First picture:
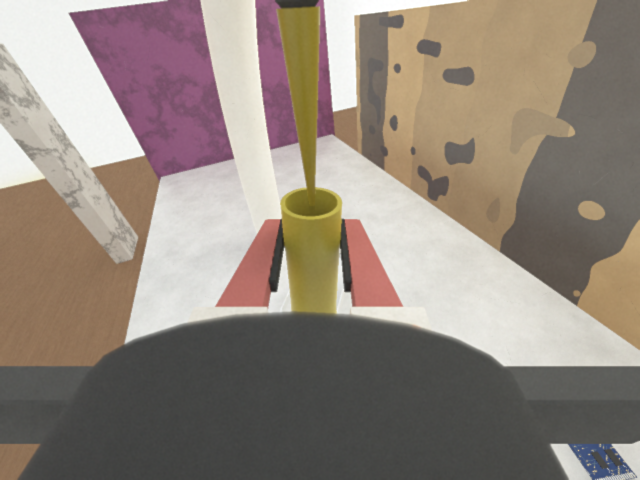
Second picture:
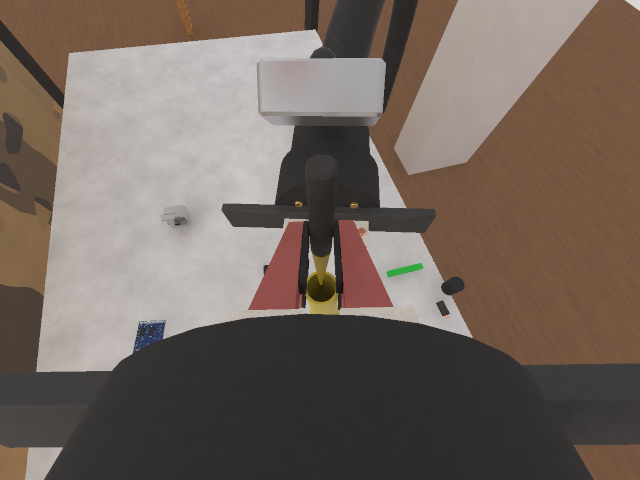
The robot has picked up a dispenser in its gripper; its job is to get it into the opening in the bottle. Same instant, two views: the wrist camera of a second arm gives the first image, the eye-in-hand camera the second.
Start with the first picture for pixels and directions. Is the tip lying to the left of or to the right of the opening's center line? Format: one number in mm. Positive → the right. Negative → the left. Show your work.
Tip at (312, 204), opening at (311, 201)
Gap along the axis ≈ 0.2 mm
Pushed straight in, it lands at (312, 205)
Its miss has a component of 0.8 px to the right
Scale that way ≈ 3.42 px/mm
Offset = 0.8 / 3.42 = 0.2 mm
Final answer: 0.2
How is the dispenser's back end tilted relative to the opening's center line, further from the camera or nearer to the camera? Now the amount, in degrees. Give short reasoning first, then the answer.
If it were straight, the dispenser would be seen about 59° from end-on
It's seen about 56° from end-on
Its back end leans 59 - 56 = 3° nearer to the camera, so its tip points further from the camera
Final answer: Nearer, 3 degrees
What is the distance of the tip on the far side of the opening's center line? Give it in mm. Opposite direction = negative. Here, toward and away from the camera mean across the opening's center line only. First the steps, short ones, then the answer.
The first picture: tip at (312, 204), opening at (311, 201)
The second picture: tip at (320, 283), opening at (321, 287)
Let g be the gap along the axis, d the offset away from the first picture's camera, and s the offset to the right in the first picture
s ≈ 0.2 mm
In the first picture it looks -0.8 mm out along the axis: 0.86 g + 0.51 d = -0.8
In the second picture it looks 1.9 mm out along the axis: 0.27 g - 0.95 d + 0.15 s = 1.9
Solving: g = 0.2 mm, d = -1.9 mm
Final answer: -1.9
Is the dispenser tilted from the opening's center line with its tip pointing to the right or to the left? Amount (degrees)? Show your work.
Tip at (312, 204)
30 mm back along its center line: (303, 88)
If it were straight, that would be at (309, 87)
The difference has a component of 5.6 px to the left
At about 4.59 px/mm, that's 5.6 / 4.59 = 1.2 mm
Its back end leans asin(1.2 / 30) = 2° that way, so its tip points to the right
Final answer: Right, 2 degrees
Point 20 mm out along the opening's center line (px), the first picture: (309, 132)
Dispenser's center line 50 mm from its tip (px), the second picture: (321, 239)
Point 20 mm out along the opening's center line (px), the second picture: (319, 275)
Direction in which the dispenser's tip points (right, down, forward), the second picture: [0.00, 0.46, 0.89]
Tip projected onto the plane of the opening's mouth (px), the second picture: (320, 283)
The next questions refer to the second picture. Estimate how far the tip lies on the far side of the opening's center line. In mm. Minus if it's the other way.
1.9
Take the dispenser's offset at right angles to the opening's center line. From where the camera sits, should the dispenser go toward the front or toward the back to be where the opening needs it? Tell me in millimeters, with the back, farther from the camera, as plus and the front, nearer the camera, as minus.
-1.9 mm
